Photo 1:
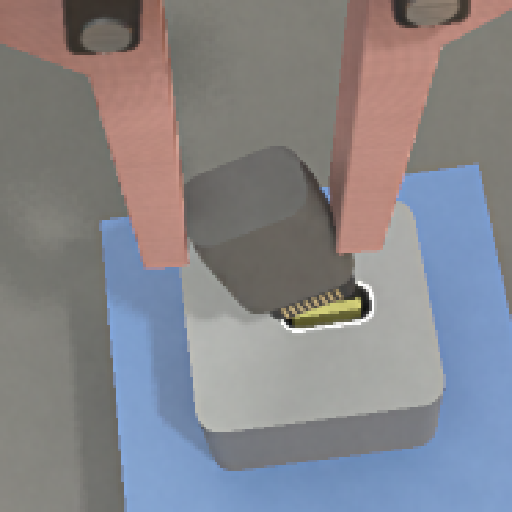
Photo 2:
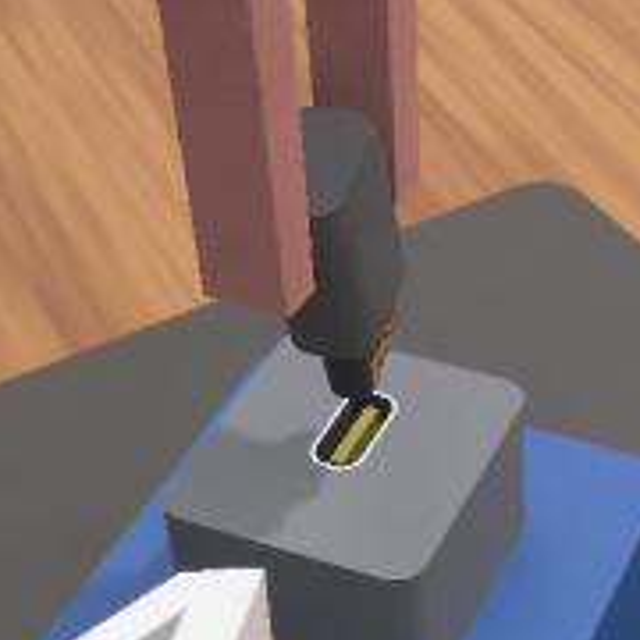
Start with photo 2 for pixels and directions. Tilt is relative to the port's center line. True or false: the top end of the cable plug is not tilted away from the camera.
True

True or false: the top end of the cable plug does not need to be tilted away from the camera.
False

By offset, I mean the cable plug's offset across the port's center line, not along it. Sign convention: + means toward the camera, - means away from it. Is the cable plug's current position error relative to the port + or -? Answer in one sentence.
The error is +.

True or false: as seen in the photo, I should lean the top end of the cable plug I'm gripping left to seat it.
False

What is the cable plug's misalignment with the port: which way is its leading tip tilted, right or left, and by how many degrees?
Right, 6 degrees

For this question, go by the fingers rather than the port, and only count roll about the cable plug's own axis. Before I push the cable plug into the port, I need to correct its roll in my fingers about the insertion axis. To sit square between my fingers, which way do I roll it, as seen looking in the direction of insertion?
Clockwise

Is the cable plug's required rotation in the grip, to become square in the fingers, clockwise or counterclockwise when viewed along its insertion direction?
Clockwise

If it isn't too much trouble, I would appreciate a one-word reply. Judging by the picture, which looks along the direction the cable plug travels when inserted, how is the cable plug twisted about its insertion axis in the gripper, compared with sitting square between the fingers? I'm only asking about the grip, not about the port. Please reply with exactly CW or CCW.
CCW

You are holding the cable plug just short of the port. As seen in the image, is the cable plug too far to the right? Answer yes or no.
Yes

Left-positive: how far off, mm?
-2.0 mm

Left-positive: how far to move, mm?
2.0 mm

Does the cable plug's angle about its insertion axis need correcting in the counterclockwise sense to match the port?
No.

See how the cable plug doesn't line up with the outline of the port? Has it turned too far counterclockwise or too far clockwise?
counterclockwise

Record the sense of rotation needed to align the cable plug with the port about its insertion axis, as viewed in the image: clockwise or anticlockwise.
clockwise
